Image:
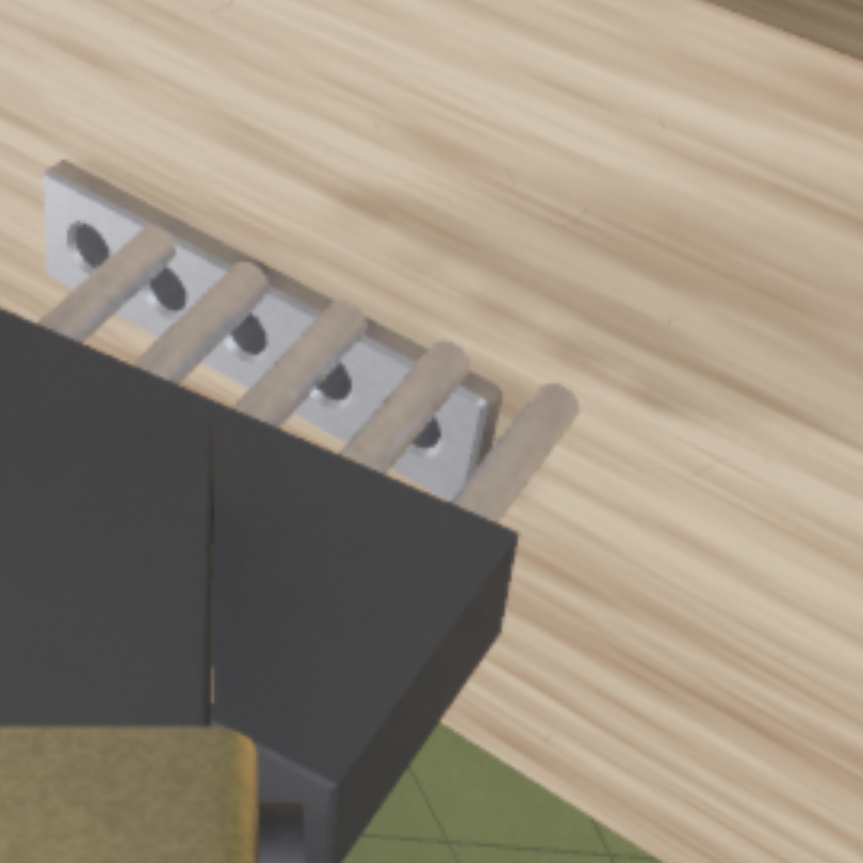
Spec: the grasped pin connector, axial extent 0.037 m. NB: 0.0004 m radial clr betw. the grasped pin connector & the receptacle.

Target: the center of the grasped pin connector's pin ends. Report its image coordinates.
(347, 319)
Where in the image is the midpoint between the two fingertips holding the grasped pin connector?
(109, 555)
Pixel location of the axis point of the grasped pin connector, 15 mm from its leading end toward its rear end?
(230, 444)
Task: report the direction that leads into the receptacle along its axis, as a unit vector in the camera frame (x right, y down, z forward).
[0.63, -0.53, 0.57]
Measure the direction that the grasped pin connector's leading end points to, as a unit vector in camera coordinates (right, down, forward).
[0.54, -0.62, 0.57]
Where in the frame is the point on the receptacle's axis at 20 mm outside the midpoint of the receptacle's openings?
(62, 463)
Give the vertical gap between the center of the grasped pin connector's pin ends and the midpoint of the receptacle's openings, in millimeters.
2.2 mm
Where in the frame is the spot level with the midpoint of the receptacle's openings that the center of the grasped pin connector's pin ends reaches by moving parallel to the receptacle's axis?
(366, 305)
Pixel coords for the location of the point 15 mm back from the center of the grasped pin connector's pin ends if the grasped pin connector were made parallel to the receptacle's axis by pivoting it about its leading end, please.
(209, 423)
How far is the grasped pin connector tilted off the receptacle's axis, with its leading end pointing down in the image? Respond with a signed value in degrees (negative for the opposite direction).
-7.4
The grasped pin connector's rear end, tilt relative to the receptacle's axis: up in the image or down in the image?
Down
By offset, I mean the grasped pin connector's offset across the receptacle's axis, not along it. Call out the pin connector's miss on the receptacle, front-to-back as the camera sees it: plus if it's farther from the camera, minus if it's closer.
-12.8 mm
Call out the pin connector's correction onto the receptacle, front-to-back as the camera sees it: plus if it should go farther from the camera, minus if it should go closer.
+12.8 mm
